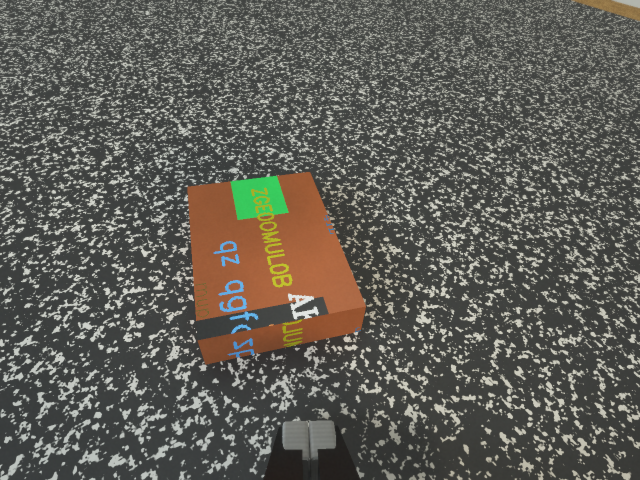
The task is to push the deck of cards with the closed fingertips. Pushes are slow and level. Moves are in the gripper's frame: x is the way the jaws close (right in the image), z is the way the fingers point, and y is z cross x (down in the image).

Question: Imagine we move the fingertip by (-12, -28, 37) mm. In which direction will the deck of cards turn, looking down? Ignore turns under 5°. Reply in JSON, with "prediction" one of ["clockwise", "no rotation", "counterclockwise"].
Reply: {"prediction": "no rotation"}

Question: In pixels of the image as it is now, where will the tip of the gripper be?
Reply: (275, 307)

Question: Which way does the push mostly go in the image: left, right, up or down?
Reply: up
